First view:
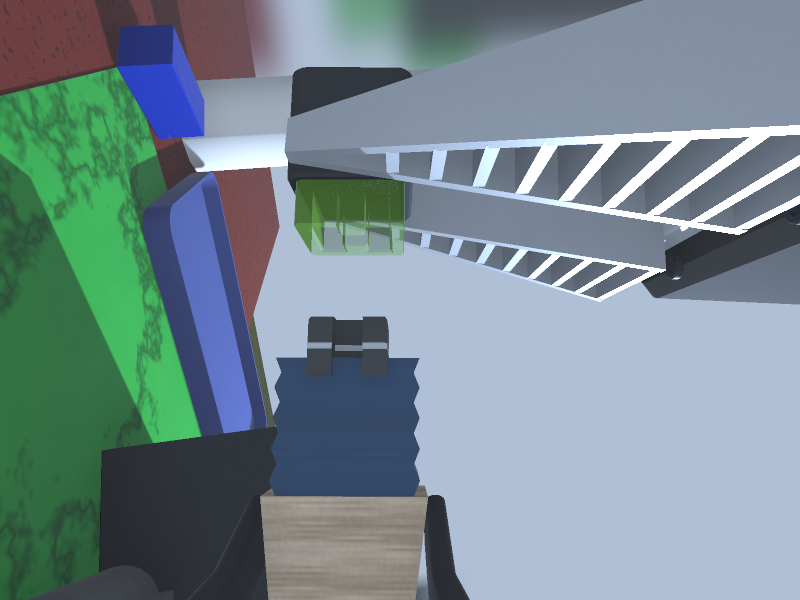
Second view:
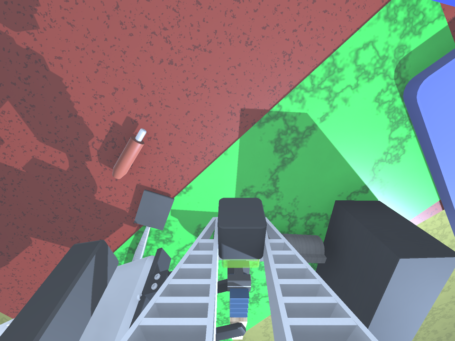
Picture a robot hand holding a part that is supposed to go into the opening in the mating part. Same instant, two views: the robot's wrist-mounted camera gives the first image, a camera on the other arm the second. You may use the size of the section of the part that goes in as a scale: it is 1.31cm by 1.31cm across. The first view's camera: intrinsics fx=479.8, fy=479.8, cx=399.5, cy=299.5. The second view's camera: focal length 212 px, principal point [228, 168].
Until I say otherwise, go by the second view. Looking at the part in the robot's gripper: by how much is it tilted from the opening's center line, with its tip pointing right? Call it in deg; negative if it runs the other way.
0
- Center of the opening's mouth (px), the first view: [353, 240]
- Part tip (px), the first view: [351, 322]
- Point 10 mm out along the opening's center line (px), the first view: [352, 293]
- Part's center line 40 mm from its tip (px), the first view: [345, 564]
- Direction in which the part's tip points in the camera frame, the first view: [0.00, -0.98, 0.20]
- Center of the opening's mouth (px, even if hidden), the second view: [239, 252]
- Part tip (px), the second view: [238, 270]
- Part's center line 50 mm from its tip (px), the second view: [237, 316]
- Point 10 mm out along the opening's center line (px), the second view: [239, 264]
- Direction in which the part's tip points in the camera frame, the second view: [0.00, -0.87, -0.49]
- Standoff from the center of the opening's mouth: 15.3 mm
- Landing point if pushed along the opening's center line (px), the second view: [239, 252]
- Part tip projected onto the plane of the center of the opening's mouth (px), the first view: [353, 241]
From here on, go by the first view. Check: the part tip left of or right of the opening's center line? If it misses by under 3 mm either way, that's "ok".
ok
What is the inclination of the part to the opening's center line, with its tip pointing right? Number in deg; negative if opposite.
0
